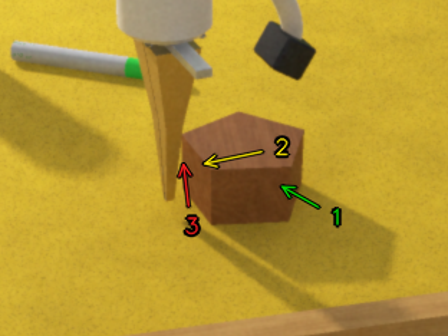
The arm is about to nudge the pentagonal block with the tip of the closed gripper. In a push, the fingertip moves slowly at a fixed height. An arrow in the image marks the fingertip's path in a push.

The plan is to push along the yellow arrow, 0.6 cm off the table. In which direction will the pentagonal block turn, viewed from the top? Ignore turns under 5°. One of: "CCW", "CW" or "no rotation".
CCW
